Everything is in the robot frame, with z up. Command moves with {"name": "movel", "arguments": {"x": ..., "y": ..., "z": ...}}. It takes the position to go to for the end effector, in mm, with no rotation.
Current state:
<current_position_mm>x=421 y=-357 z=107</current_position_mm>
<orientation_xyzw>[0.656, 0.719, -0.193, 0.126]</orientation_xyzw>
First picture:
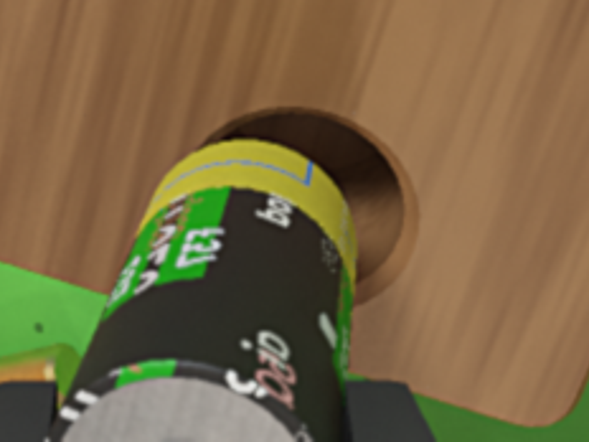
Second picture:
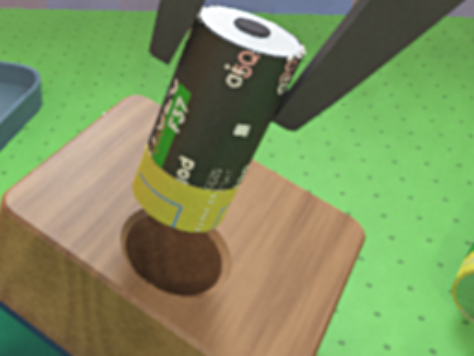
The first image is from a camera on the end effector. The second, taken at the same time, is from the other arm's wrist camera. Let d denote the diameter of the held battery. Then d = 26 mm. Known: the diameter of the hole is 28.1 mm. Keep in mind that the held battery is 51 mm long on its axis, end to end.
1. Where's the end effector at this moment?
x=421 y=-357 z=107
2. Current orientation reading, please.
[0.656, 0.719, -0.193, 0.126]
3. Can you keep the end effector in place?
{"name": "movel", "arguments": {"x": 421, "y": -357, "z": 107}}
